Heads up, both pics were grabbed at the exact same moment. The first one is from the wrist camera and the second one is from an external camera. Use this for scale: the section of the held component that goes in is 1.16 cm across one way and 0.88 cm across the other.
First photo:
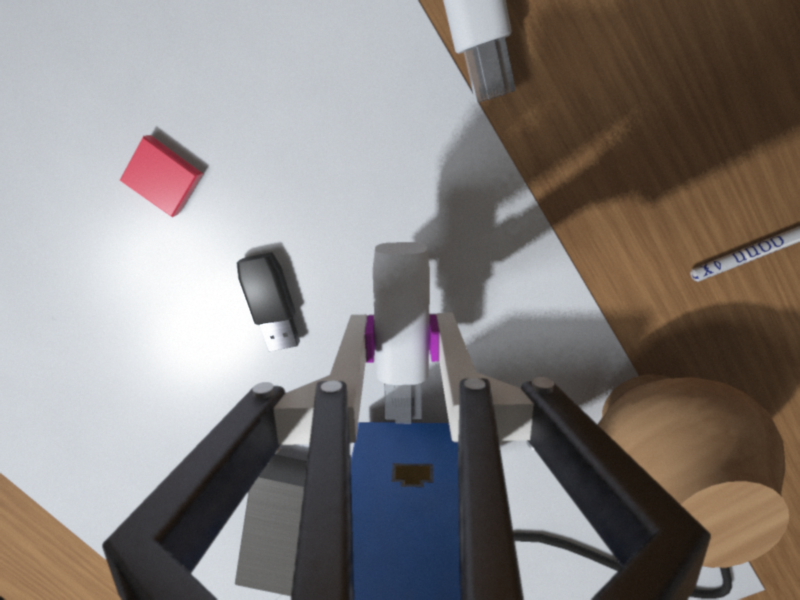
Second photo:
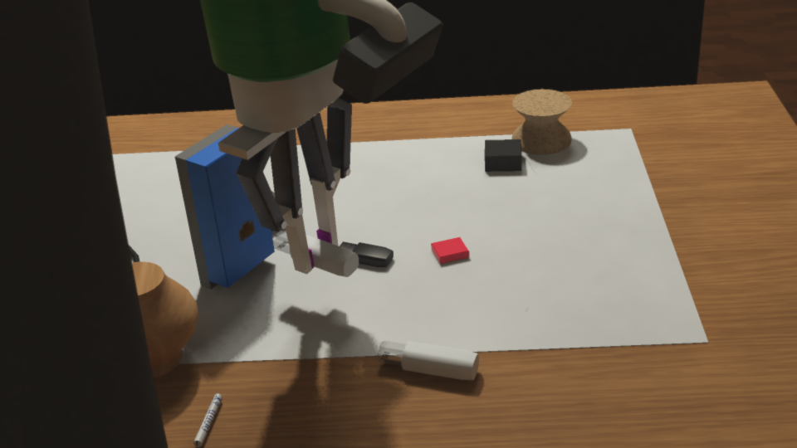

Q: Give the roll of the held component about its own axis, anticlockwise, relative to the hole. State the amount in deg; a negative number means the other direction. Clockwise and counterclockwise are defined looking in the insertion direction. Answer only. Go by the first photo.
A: +3
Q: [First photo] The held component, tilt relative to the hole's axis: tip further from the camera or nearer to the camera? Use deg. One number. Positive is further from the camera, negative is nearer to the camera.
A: 0
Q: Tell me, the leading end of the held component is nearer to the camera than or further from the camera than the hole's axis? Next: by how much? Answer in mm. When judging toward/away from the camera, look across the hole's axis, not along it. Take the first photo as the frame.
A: 0.1 mm further
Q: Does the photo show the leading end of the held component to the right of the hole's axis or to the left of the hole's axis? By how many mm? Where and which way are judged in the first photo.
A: 2.9 mm left
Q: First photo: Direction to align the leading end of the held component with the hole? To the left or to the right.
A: Right
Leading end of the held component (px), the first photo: (403, 413)
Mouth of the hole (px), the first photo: (412, 472)
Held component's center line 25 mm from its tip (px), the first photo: (402, 345)
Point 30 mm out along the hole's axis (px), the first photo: (412, 399)
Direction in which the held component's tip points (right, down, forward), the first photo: [0.01, 0.92, 0.38]
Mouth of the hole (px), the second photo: (246, 231)
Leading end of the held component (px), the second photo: (279, 239)
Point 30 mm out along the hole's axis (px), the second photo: (283, 244)
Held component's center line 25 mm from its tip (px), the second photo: (310, 250)
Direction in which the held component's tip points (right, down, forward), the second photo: [-0.82, -0.27, 0.50]
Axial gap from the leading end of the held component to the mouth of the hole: 24.4 mm
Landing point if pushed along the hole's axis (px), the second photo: (249, 229)
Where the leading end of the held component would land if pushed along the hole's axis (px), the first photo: (404, 472)
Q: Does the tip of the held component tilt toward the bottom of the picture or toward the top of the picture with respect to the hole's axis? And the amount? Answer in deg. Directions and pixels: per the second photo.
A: 0°
